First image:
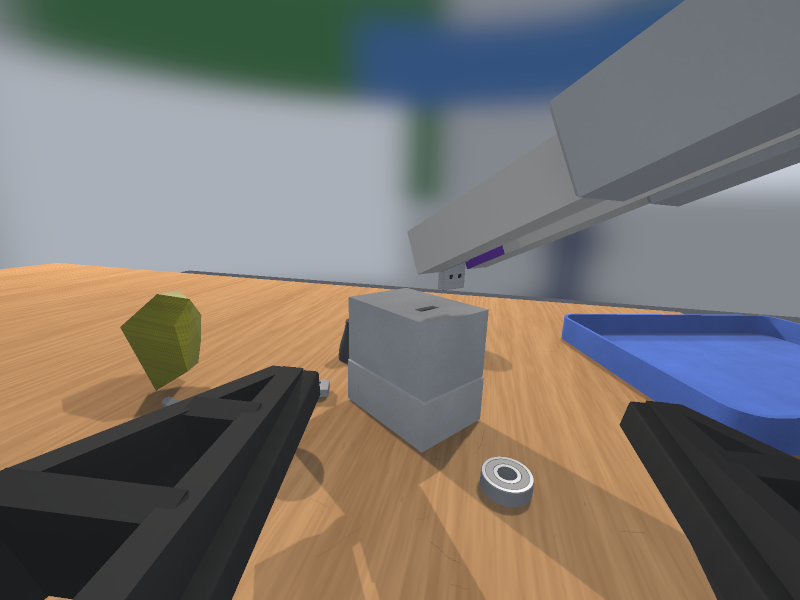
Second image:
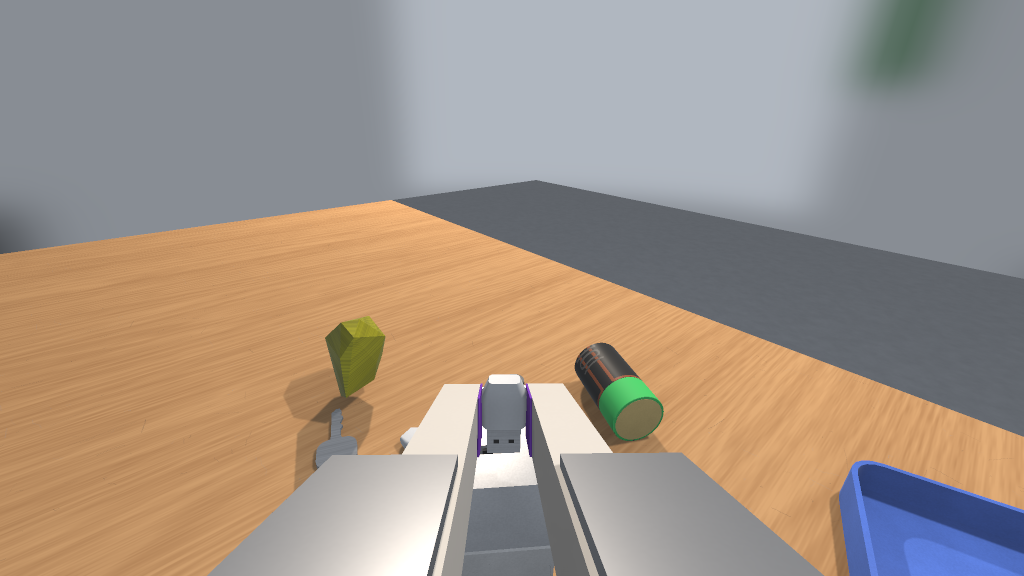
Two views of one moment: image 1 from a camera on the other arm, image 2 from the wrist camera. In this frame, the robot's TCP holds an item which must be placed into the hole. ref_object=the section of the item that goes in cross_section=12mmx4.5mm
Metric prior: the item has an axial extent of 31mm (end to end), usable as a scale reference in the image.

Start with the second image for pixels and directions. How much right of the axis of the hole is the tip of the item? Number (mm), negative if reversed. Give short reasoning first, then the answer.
Lower end at (503, 448), hole at (494, 449)
Gap along the axis ≈ 11.6 mm
Pushed straight in, it lands at (503, 471)
Its miss has a component of 8.8 px right
Scale that way ≈ 2.58 px/mm
Offset = 8.8 / 2.58 = 3.4 mm
=> 3.4

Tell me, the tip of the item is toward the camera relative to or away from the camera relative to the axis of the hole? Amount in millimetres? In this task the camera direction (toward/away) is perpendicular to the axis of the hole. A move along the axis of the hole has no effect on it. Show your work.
The second image: lower end at (503, 448), hole at (494, 449)
The first image: lower end at (450, 288), hole at (427, 308)
Let g be the gap along the axis, d the offset away from the second image's camera, and s the offset to the right in the second image
s ≈ 3.4 mm
In the second image it looks 0.1 mm out along the axis: 0.71 g + 0.71 d - 0.01 s = 0.1
In the first image it looks 9.5 mm out along the axis: 0.96 g + 0.2 d + 0.17 s = 9.5
Solving: g = 11.7 mm, d = -11.5 mm
=> 11.5 mm toward

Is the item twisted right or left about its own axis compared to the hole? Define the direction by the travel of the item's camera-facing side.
left
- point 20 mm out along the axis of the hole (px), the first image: (429, 266)
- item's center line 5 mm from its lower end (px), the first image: (451, 277)
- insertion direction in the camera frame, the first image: [-0.03, 0.97, 0.24]
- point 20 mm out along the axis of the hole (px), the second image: (494, 409)
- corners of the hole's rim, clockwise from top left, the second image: (479, 445), (509, 443), (510, 452), (479, 454)
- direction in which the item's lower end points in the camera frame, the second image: [-0.02, 0.91, 0.41]
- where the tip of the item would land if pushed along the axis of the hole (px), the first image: (449, 313)
